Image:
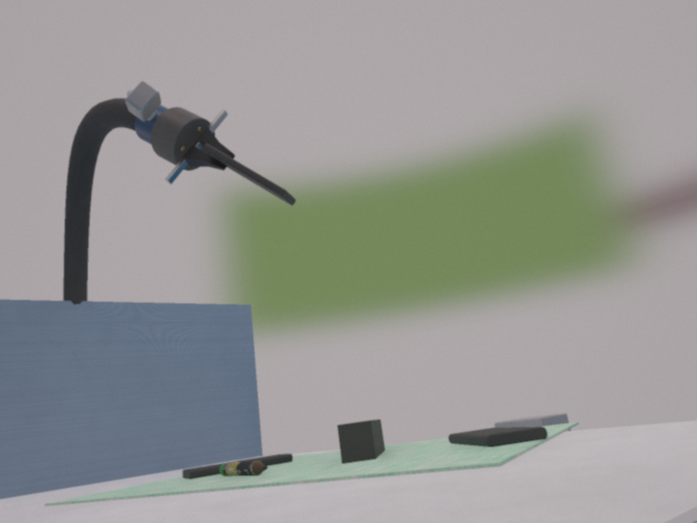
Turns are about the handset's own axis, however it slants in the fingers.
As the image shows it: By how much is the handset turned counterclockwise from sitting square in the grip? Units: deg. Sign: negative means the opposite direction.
12
